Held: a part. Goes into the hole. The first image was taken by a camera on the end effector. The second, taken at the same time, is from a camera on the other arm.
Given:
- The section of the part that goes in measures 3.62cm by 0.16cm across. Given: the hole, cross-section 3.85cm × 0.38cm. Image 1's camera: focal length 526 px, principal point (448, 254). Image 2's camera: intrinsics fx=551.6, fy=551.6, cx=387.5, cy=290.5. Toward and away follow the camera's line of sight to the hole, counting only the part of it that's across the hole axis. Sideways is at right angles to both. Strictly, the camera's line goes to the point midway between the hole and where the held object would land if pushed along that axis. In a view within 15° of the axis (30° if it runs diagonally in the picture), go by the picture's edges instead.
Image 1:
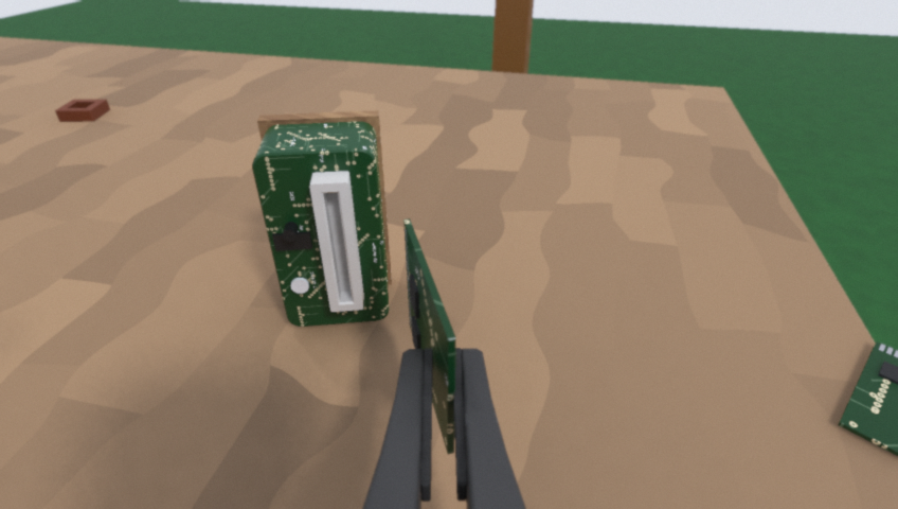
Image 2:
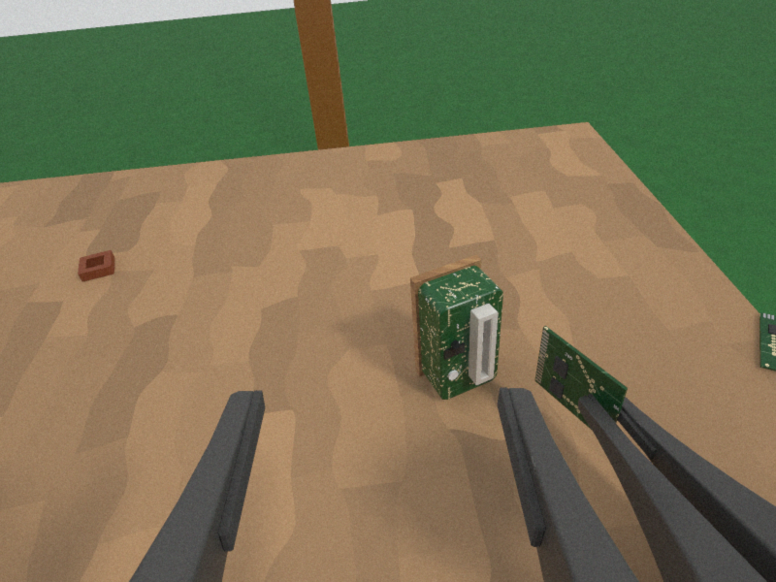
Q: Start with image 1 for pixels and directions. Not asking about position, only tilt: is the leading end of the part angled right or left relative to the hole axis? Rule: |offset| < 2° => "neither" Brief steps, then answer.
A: Leading end at (409, 275)
30 mm back along its center line: (435, 353)
If it were straight, that would be at (416, 355)
The difference has a component of 18.7 px right
At about 4.39 px/mm, that's 18.7 / 4.39 = 4.3 mm
Its back end leans asin(4.3 / 30) = 8° that way, so its leading end points left
=> left
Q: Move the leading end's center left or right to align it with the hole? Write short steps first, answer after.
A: Leading end at (409, 275), hole at (338, 252)
Gap along the axis ≈ 14.2 mm
Pushed straight in, it lands at (406, 246)
Its miss has a component of 68.0 px right
Scale that way ≈ 3.45 px/mm
Offset = 68.0 / 3.45 = 19.7 mm
=> left
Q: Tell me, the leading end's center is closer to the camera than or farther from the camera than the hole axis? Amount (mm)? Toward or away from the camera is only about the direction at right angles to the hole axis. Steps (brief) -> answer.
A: Image 1: leading end at (409, 275), hole at (338, 252)
Image 2: leading end at (539, 354), hole at (486, 350)
Let g be the gap along the axis, d the offset away from image 1's camera, and s the offset to the right in image 1
s ≈ 19.7 mm
In image 1 it looks 4.5 mm out along the axis: 0.57 g + 0.82 d - 0.09 s = 4.5
In image 2 it looks 16.8 mm out along the axis: 0.82 g + 0.47 d + 0.32 s = 16.8
Solving: g = 14.0 mm, d = -2.1 mm
=> closer, 2.1 mm
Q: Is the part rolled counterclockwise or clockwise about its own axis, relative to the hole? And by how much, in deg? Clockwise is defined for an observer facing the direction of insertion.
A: 0°
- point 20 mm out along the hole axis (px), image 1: (334, 296)
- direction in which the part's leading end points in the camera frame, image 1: [-0.26, -0.56, 0.79]
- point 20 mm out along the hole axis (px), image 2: (510, 379)
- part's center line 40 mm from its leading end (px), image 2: (609, 411)
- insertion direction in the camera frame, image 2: [-0.42, -0.56, 0.72]
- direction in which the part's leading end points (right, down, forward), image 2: [-0.54, -0.51, 0.66]
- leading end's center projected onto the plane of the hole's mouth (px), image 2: (521, 335)
